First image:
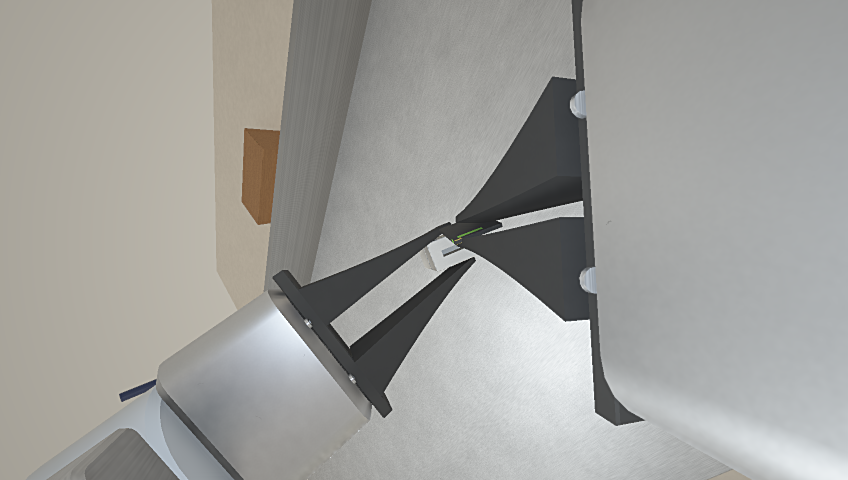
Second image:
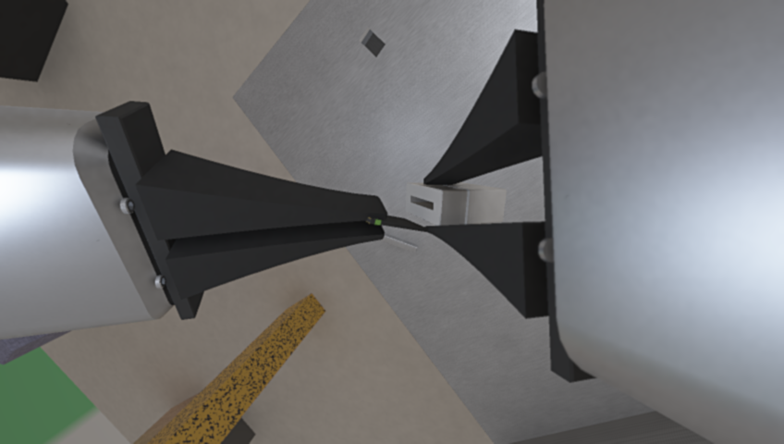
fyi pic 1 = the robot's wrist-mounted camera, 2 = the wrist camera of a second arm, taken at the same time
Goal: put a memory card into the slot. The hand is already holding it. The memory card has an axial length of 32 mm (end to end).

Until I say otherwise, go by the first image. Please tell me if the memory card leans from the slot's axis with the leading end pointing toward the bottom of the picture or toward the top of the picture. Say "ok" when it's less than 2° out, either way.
Up
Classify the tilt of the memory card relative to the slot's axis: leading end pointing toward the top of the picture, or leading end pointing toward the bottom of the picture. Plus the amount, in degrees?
Up, 13.9°
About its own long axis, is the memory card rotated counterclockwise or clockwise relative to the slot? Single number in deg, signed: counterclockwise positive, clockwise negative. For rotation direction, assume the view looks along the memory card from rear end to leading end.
-0.1
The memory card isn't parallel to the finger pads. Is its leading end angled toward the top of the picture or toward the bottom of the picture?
Up
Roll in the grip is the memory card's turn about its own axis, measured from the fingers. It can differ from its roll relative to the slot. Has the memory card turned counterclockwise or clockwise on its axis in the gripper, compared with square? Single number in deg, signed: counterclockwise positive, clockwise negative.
20.2
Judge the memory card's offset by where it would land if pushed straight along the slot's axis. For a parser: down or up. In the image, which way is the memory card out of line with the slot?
up
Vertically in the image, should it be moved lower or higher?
Lower
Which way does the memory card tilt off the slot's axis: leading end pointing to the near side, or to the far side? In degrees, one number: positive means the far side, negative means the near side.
3.1
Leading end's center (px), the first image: (459, 223)
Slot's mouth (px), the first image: (462, 245)
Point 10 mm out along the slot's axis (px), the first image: (468, 244)
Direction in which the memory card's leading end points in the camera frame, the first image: [-0.17, -0.21, 0.96]
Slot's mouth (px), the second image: (421, 202)
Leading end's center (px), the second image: (415, 224)
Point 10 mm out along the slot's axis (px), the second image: (403, 202)
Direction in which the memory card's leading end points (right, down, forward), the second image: [0.86, 0.14, 0.49]
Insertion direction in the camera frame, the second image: [0.93, -0.06, 0.36]
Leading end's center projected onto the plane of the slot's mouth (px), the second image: (417, 224)
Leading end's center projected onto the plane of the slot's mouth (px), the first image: (458, 223)
